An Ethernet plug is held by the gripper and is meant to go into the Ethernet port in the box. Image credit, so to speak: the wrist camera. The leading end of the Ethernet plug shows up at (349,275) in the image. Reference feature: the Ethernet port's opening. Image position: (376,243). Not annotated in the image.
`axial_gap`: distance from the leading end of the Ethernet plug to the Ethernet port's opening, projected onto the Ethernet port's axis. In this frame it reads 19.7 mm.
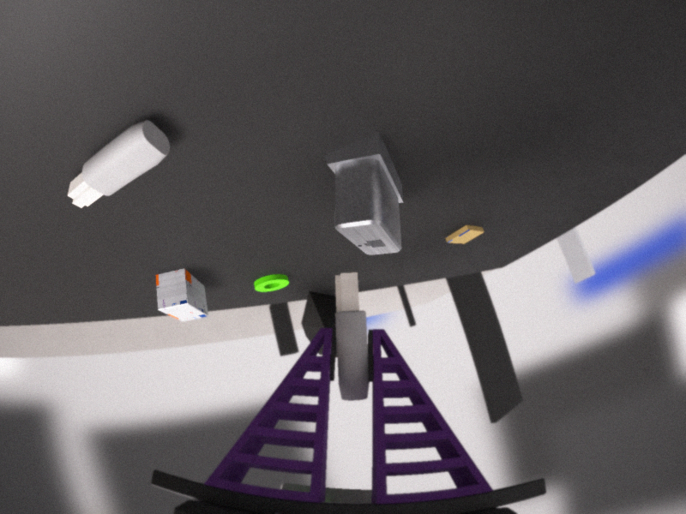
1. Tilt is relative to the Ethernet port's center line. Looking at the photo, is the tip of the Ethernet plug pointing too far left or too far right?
It's pointing too far left.
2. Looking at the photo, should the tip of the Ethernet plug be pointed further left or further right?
It should be pointed further right.
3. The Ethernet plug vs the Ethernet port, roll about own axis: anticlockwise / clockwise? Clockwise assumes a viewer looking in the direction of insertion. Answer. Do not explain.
Clockwise
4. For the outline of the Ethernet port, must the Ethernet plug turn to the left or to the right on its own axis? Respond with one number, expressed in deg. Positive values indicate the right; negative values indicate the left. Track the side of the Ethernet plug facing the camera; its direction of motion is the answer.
-19
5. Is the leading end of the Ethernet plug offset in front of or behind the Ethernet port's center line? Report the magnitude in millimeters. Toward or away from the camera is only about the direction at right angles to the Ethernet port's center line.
22.4 mm in front
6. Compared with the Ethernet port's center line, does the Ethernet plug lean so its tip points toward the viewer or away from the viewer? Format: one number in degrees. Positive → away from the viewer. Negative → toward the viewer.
0
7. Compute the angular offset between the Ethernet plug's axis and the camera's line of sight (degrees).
79
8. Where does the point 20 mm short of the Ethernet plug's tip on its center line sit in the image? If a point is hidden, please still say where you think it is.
(351,324)
